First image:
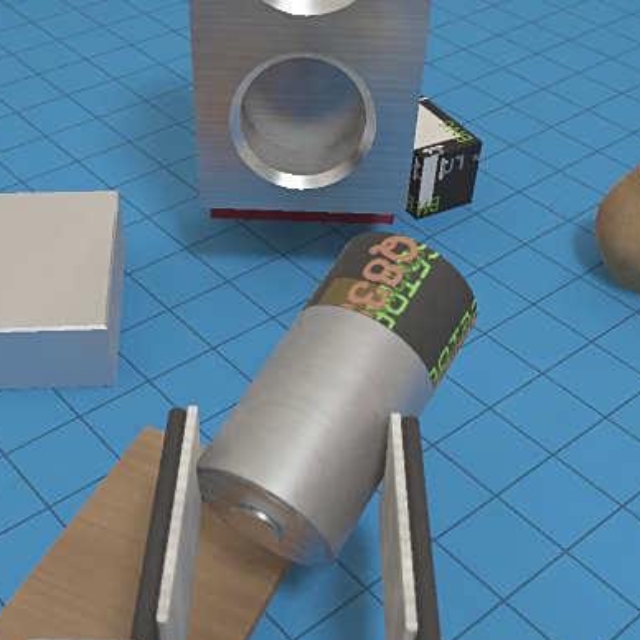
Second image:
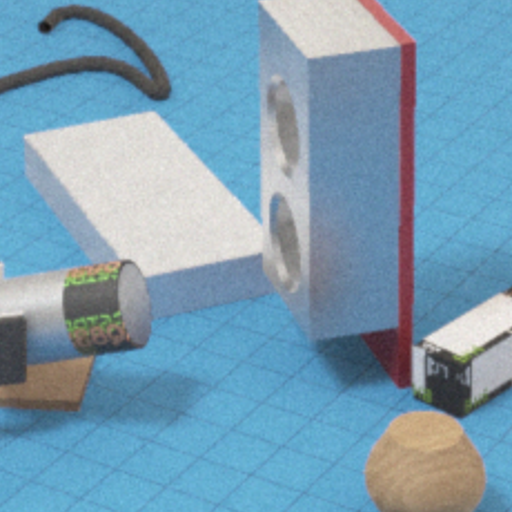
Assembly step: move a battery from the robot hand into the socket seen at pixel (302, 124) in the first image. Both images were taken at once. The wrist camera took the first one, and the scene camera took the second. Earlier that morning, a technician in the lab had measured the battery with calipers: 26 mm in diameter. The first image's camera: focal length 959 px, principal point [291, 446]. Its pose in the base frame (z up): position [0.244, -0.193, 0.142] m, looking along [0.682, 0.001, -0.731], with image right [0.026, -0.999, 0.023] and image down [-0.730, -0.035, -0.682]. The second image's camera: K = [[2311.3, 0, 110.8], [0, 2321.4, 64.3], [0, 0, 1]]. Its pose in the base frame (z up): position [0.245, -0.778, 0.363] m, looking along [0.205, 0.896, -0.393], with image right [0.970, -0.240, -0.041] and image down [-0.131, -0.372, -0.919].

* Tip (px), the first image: [409, 286]
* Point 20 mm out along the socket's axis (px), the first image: [300, 176]
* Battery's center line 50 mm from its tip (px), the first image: [259, 520]
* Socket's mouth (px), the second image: [284, 241]
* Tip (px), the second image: [135, 303]
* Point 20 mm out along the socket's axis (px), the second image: [220, 251]
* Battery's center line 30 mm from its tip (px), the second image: [40, 318]
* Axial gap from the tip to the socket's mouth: 51 mm
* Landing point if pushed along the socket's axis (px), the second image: [305, 277]
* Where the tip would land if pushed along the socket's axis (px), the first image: [395, 135]
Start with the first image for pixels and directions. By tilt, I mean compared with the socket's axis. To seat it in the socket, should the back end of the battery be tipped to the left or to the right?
right
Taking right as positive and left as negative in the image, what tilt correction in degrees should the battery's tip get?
-30.1°
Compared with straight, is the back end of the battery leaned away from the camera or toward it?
Away from the camera
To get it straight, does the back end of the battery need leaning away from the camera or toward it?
Toward the camera
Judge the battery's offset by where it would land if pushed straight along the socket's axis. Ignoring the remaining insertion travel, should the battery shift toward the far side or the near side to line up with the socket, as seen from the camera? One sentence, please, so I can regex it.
It should shift toward the near side.
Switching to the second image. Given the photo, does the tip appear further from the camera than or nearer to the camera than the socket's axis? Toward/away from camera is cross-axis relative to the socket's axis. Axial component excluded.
Nearer
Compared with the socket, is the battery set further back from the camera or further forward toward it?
Further forward
